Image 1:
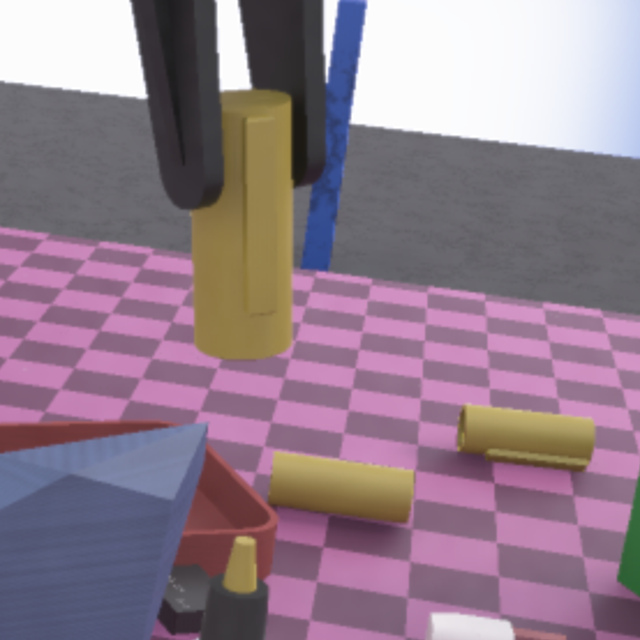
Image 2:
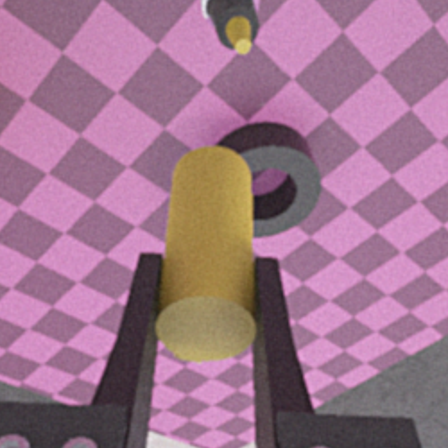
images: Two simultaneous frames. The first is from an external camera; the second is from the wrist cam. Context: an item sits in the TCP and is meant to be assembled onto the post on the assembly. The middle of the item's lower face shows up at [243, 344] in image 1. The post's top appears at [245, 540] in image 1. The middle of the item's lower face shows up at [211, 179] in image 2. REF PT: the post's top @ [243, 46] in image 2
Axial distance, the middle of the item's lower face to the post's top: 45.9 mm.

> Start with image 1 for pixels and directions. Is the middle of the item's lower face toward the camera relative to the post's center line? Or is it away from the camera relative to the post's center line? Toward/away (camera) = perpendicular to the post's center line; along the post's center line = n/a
toward
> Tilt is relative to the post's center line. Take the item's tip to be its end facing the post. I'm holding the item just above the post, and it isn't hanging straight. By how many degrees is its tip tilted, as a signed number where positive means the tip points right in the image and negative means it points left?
8°
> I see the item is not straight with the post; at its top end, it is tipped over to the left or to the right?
It is tipped to the left.
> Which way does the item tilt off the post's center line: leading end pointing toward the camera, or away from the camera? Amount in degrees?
3° away
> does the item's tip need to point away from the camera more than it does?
no
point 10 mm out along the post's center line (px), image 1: [251, 495]
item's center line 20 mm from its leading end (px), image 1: [241, 241]
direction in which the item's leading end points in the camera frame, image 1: [0.06, 0.93, 0.35]
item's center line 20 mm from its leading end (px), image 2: [209, 236]
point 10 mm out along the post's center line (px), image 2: [248, 65]
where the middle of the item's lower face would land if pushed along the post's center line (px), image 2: [193, 76]
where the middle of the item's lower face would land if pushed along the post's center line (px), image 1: [214, 566]
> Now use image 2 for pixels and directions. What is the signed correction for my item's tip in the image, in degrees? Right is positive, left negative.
-7°
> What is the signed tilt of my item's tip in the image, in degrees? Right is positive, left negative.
7°
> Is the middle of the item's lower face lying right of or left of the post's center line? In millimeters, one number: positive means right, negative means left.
-15.0
